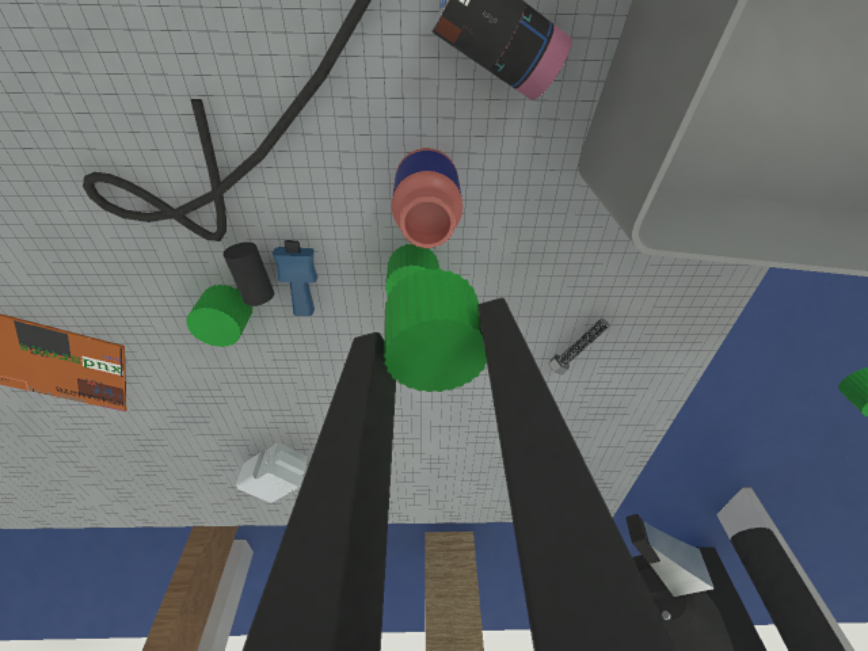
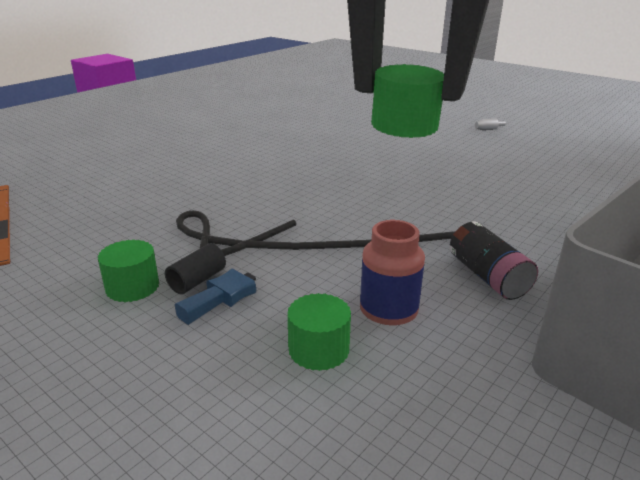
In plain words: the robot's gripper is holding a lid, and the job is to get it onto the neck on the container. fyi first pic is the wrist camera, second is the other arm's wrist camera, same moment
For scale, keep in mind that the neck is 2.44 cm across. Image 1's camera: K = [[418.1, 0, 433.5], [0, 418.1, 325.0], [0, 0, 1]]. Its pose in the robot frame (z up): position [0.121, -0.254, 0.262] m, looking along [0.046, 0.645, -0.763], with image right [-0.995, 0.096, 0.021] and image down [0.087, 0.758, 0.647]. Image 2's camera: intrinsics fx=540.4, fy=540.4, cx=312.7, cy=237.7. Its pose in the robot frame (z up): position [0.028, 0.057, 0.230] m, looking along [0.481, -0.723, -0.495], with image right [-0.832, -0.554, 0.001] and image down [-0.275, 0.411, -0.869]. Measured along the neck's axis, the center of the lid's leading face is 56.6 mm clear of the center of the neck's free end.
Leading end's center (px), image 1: x=431, y=307
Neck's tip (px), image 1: x=427, y=223
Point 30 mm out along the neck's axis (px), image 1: x=428, y=260
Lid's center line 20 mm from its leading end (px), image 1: x=436, y=350
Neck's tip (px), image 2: x=395, y=230
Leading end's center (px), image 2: x=404, y=124
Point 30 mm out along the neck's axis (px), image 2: x=400, y=176
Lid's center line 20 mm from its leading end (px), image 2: x=409, y=81
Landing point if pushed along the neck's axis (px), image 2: x=395, y=231
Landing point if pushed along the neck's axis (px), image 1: x=429, y=227

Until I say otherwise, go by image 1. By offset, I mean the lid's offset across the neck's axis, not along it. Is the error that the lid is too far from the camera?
Yes

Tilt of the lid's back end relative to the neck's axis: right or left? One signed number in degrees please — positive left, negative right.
-3.2

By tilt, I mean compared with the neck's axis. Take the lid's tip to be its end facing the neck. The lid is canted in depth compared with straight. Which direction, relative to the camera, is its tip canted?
Toward the camera

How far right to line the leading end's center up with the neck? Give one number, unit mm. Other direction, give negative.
-0.8
